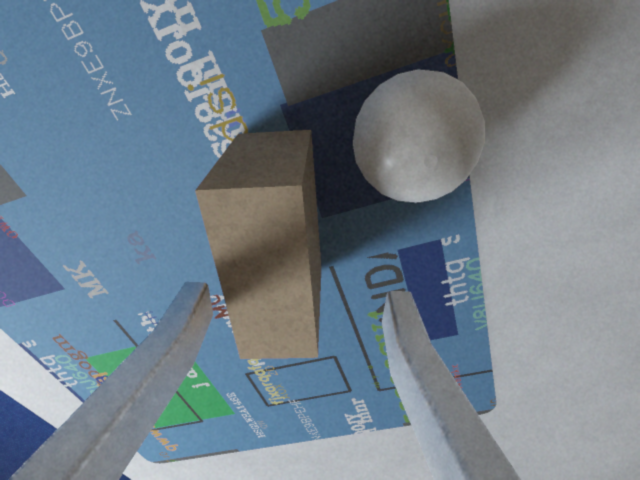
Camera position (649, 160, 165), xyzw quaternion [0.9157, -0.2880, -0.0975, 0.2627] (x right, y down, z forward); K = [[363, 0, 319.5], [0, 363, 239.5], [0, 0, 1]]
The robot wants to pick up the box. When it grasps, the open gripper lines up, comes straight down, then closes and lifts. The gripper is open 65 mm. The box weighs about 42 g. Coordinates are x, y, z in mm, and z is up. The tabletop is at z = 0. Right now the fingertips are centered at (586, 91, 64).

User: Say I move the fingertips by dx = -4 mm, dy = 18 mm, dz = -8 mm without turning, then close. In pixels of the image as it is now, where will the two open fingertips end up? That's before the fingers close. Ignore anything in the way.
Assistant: (176, 261) and (349, 268)

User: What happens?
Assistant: It's held firmly, and lifts cleanly.

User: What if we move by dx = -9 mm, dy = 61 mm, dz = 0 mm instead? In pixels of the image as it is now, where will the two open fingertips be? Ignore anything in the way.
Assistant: (54, 190) and (262, 199)

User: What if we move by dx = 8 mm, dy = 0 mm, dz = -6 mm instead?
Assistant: (229, 282) and (399, 289)

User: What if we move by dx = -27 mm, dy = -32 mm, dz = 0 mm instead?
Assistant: (217, 372) and (366, 378)

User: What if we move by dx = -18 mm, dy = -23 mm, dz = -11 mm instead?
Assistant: (225, 332) and (372, 339)
